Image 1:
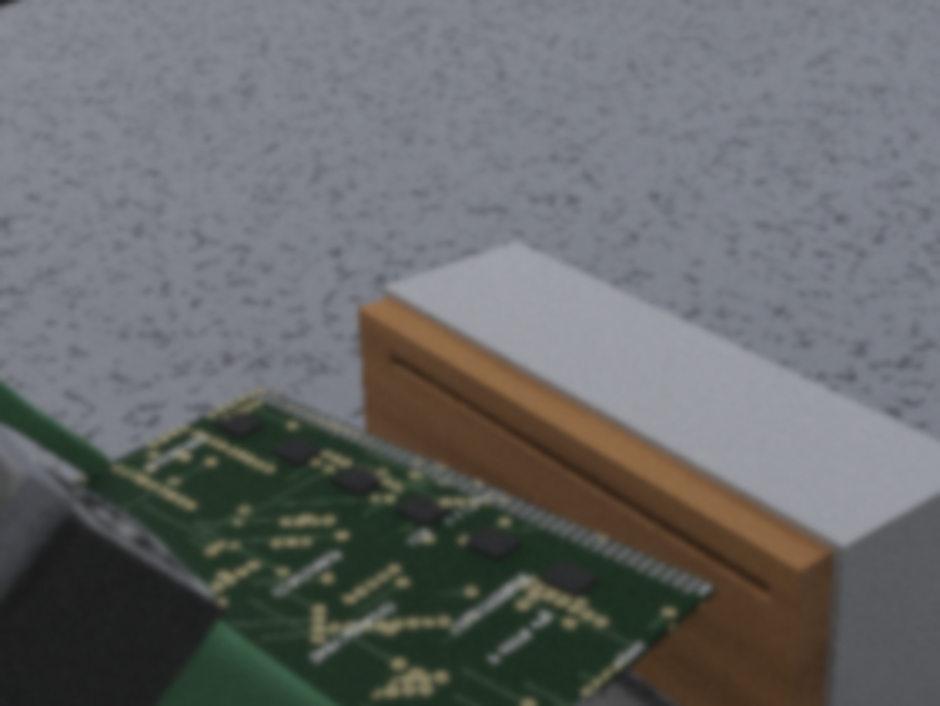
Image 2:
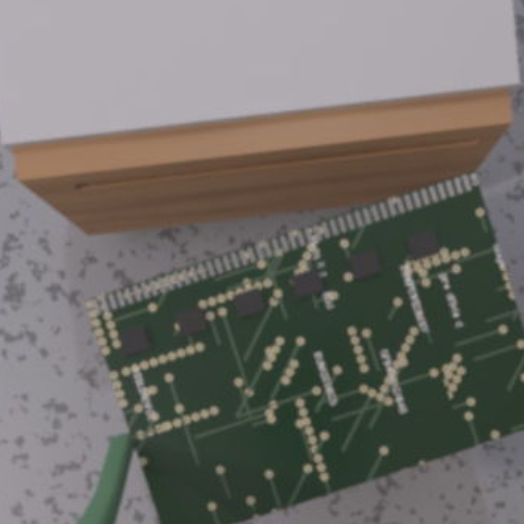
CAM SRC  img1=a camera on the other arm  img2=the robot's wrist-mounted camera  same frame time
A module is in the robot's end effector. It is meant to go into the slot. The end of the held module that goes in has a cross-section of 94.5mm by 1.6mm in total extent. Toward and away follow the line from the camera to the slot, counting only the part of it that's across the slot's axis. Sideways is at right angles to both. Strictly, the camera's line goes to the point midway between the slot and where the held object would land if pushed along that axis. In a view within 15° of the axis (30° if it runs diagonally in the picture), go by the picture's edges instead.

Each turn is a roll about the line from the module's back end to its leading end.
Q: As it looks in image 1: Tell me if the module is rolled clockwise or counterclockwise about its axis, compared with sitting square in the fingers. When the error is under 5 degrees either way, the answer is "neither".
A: neither
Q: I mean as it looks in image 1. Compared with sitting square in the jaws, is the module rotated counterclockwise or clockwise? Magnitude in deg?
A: 0 degrees
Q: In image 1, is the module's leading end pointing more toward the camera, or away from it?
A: away
